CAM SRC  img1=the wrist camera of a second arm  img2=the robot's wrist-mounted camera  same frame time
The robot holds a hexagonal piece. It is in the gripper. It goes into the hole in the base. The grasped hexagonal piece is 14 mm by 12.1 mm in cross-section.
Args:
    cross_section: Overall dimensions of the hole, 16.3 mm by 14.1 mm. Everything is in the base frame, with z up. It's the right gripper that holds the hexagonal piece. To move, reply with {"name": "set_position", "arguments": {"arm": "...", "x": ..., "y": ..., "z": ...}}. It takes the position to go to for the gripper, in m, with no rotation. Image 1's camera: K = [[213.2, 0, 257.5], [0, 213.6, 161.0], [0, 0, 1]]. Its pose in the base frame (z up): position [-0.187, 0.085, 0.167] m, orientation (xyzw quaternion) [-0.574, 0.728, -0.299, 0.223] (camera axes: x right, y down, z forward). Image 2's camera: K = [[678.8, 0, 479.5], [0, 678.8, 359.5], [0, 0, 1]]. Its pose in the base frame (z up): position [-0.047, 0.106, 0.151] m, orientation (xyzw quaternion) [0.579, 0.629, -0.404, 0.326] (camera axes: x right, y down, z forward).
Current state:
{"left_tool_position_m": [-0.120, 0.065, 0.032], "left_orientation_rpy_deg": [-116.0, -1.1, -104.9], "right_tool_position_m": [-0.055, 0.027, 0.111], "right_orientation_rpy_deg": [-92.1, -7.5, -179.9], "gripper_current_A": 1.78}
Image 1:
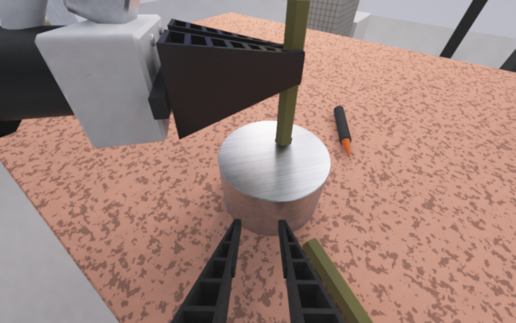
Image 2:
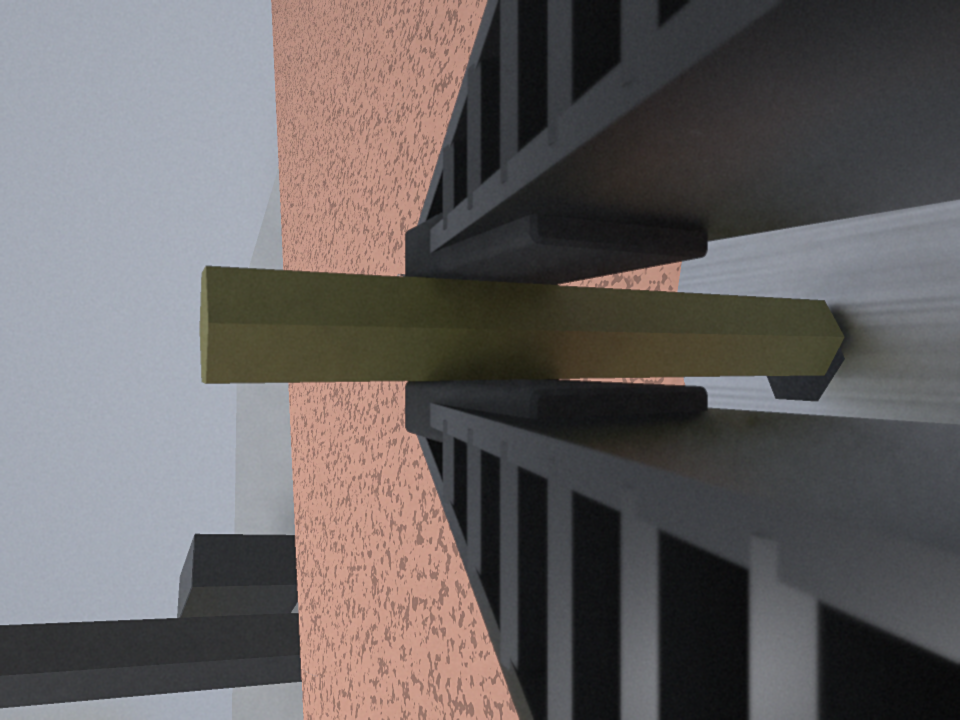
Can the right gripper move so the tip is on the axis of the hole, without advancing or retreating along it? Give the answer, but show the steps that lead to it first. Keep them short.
Now at [-0.055, 0.027, 0.111]
Move by [0.003, -0.002, 0.000]
x: -0.055 + 0.003 = -0.052
y: 0.027 - 0.002 = 0.025
z: 0.111 + 0.000 = 0.111
Answer: {"name": "set_position", "arguments": {"arm": "right", "x": -0.052, "y": 0.025, "z": 0.111}}

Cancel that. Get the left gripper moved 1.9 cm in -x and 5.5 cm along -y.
{"name": "set_position", "arguments": {"arm": "left", "x": -0.139, "y": 0.010, "z": 0.032}}
